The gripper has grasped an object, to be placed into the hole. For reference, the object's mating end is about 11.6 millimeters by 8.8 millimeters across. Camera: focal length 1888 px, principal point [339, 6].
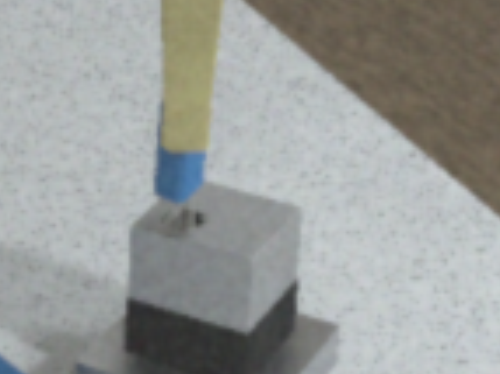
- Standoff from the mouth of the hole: 1 mm
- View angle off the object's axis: 52°
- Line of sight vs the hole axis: 60°
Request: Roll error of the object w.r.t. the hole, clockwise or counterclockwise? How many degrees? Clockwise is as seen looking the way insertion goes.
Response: Hard to tell from this view: probably between 39° clockwise and 6° counterclockwise. I'd look again from closer, or from another side.
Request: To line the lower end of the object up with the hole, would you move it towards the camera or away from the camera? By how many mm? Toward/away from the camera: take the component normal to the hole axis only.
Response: Unclear from this view: somewhere between 3 mm away and 13 mm away. A closer look or another angle would help.
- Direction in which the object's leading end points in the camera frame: [-0.11, 0.85, 0.51]
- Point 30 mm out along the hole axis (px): [189, 136]
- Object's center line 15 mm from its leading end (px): [178, 188]
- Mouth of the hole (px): [185, 219]
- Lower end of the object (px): [175, 225]
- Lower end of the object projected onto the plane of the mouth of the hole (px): [175, 228]
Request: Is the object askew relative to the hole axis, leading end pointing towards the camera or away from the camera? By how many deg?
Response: 8° away
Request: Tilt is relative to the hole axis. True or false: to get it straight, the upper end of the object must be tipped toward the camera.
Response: False
